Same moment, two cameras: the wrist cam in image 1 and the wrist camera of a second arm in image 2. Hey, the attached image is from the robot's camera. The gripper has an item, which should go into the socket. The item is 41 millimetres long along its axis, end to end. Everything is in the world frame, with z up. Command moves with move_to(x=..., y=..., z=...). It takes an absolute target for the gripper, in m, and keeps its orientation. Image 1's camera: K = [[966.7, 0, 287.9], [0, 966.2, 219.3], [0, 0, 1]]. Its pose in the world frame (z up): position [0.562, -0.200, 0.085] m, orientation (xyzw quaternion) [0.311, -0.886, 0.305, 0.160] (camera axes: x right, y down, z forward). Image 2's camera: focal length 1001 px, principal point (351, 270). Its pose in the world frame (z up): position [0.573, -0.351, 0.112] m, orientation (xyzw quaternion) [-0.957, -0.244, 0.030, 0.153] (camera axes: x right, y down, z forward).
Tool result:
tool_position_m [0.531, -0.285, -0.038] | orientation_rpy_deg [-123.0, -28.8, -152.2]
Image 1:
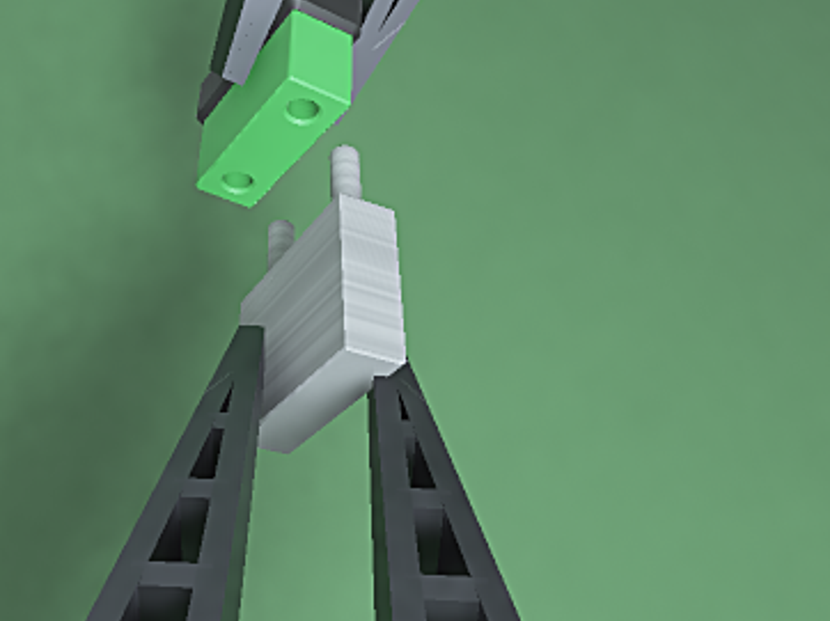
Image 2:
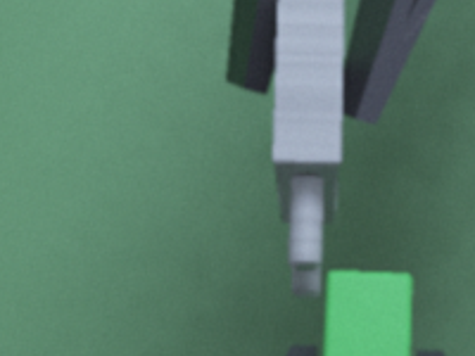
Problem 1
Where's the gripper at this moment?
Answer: [0.531, -0.285, -0.038]
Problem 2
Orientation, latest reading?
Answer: [-123.0, -28.8, -152.2]
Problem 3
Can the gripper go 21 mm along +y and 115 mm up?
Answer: move_to(x=0.531, y=-0.264, z=0.077)
